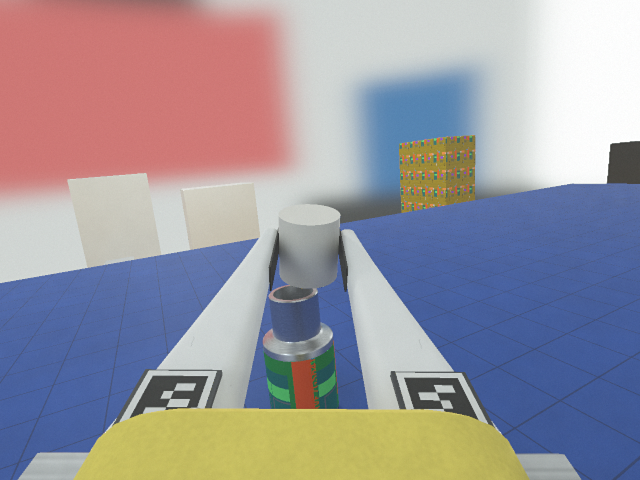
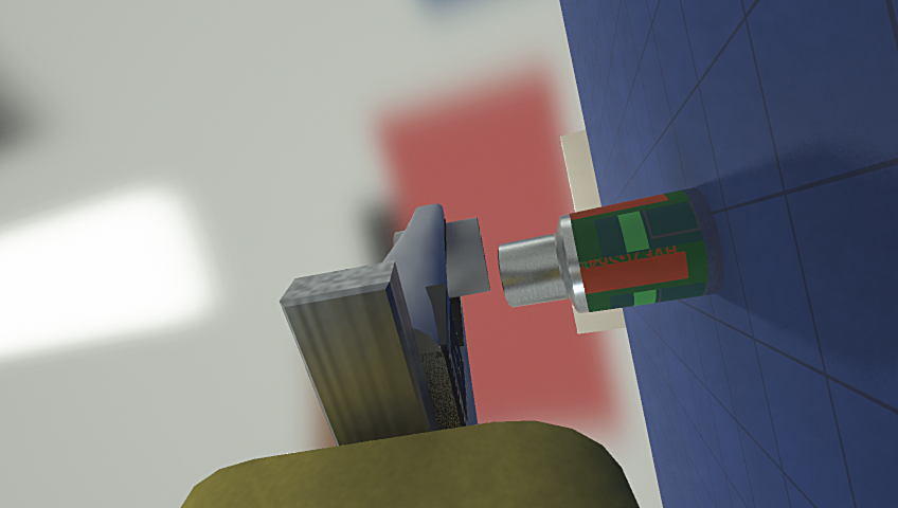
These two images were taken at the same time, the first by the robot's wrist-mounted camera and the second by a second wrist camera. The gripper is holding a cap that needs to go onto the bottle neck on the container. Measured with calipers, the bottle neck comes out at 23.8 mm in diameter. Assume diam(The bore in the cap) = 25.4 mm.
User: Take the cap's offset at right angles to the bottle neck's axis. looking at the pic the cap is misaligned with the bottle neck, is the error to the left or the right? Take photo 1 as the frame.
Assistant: to the right
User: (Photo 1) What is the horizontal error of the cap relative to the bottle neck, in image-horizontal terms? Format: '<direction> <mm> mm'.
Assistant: right 8.3 mm
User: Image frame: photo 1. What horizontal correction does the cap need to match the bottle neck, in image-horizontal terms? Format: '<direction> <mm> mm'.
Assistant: left 8.3 mm
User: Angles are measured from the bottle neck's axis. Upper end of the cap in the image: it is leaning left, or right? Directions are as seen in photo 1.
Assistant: right
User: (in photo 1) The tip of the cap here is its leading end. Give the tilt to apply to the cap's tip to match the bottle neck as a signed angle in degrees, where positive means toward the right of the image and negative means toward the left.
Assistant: +5°
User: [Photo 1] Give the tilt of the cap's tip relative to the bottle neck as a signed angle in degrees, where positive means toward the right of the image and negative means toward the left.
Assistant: -5°
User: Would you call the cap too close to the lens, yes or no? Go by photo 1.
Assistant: No
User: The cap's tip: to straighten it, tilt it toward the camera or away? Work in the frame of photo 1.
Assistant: Toward, by 12°.
